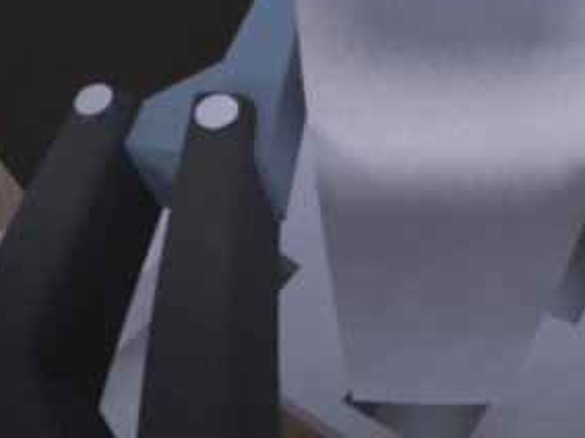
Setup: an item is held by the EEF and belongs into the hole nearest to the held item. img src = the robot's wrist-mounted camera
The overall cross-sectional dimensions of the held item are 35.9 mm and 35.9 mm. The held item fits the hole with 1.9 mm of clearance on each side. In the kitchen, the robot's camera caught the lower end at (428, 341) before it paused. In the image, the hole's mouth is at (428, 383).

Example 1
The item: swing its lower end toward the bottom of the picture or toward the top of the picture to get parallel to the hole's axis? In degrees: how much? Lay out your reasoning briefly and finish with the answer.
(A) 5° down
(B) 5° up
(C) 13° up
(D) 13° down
Lower end at (428, 341)
50 mm back along its center line: (439, 243)
If it were straight, that would be at (425, 261)
The difference has a component of 17.9 px toward the top of the picture
At about 4.45 px/mm, that's 17.9 / 4.45 = 4.0 mm
Its tail end leans asin(4.0 / 50) = 5° that way, so its lower end points toward the bottom of the picture
=> B

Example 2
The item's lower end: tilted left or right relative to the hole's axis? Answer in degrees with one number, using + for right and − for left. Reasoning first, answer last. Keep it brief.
Lower end at (428, 341)
50 mm back along its center line: (439, 243)
If it were straight, that would be at (425, 261)
The difference has a component of 14.3 px right
At about 5.24 px/mm, that's 14.3 / 5.24 = 2.7 mm
Its tail end leans asin(2.7 / 50) = 3° that way, so its lower end points left
=> -3

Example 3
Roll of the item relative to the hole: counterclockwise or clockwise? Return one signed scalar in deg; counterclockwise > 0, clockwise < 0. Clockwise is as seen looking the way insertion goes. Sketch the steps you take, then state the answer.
Across its lower end, its midline runs from (358, 338) to (497, 341)
Matched to the hole, that would run from (369, 309) to (489, 372)
So it's rolled about 30° counterclockwise
=> 30

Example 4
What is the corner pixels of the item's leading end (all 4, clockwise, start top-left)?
(363, 281), (493, 285), (501, 402), (352, 399)

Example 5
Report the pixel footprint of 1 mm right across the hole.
3.2

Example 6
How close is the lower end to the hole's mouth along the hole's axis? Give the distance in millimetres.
Unclear from nearly end-on: roughly 26 to 48 mm. A side view would help.

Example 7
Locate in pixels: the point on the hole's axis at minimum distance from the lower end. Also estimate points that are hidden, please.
(426, 343)

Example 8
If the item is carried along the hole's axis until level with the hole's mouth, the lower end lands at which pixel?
(429, 381)
